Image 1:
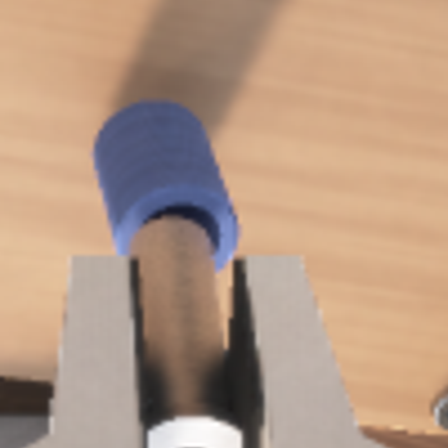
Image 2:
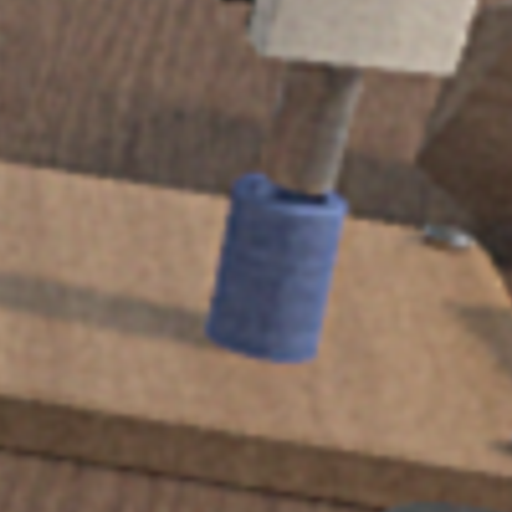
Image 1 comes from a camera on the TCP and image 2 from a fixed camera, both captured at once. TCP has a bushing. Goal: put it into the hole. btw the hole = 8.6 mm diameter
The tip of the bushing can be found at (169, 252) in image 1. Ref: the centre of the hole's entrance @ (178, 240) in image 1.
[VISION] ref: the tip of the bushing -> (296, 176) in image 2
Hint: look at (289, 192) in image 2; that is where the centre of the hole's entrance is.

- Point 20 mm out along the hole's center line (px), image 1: (215, 360)
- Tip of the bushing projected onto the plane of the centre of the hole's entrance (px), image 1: (166, 240)
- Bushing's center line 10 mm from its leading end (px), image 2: (318, 93)
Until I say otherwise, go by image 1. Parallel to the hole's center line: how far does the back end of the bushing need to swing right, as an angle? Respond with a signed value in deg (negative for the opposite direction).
6
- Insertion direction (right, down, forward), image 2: [-0.16, 0.97, 0.21]
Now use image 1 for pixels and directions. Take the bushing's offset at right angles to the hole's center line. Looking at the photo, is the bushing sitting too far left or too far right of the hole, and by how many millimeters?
Too far left, 1 mm
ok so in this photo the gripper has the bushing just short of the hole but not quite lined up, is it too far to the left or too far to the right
too far to the left
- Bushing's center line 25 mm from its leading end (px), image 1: (185, 413)
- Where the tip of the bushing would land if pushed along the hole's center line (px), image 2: (292, 196)
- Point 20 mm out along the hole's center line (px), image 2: (323, 18)
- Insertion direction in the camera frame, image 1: [-0.11, -0.56, 0.82]
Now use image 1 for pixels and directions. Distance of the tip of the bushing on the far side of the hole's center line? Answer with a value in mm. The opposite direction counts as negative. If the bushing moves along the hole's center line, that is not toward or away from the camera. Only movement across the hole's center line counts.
0
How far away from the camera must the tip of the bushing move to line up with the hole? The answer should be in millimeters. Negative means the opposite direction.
0
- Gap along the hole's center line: 2 mm
